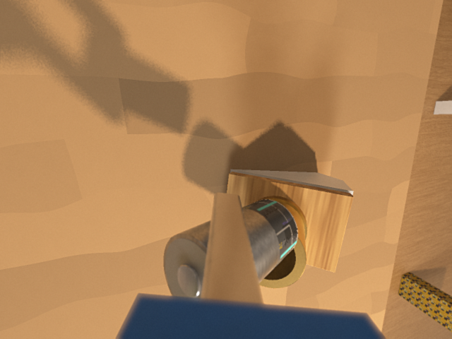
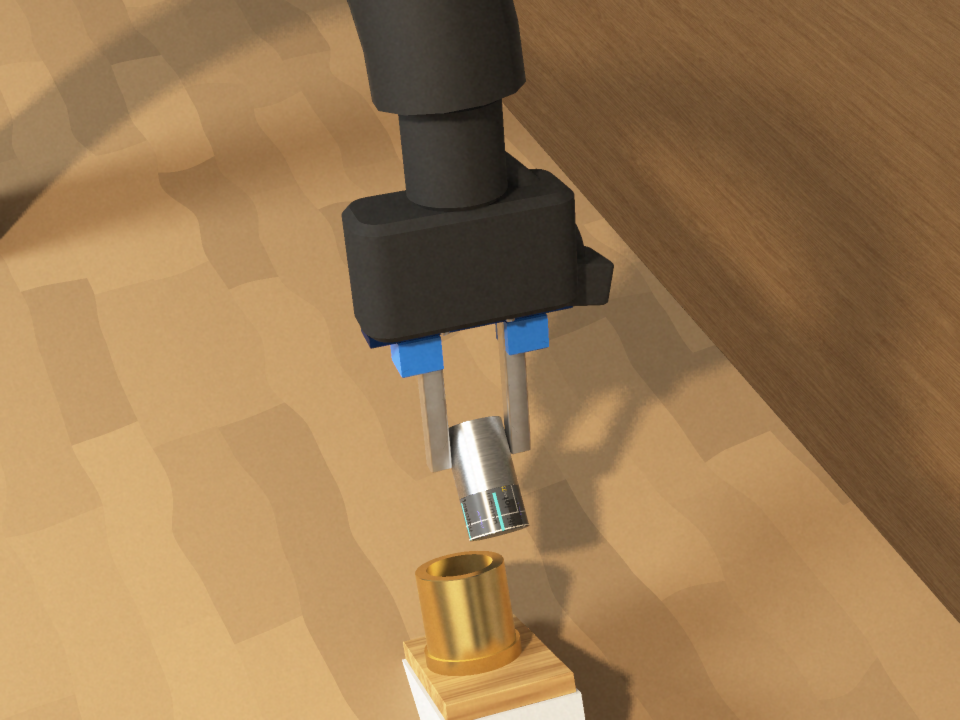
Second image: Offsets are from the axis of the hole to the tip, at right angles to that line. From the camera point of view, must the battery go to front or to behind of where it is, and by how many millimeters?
To front, 6.0 mm
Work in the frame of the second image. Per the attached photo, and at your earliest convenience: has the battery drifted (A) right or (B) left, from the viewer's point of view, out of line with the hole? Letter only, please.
A
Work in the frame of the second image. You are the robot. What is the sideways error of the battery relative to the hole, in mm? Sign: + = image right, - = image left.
+23.9 mm
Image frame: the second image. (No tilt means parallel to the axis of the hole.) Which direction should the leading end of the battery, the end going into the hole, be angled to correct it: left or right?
left
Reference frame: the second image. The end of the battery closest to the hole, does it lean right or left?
It leans right.
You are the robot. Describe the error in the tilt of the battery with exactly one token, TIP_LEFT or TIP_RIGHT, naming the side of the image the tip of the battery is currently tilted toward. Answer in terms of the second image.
TIP_RIGHT
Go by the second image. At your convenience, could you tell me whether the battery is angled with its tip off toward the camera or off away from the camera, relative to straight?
Toward
